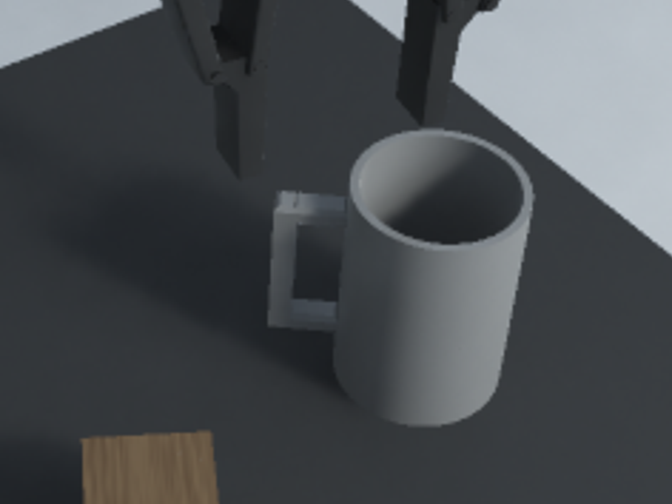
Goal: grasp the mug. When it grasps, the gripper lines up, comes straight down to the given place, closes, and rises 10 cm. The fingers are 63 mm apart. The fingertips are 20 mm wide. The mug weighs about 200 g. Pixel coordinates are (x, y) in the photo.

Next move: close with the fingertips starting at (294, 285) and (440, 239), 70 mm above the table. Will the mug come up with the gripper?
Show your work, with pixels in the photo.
Way in: clear.
The fingers overlap it by 26 mm from their tips.
Width at the pads: 5 mm
Once gripped, the pads press on it about 10° from head-on.
Weight: about 200 g
Center of mass: (410, 288), 27 mm horizontally from the middle of where it's gripped
The pads can hold that.
Answer: Yes.
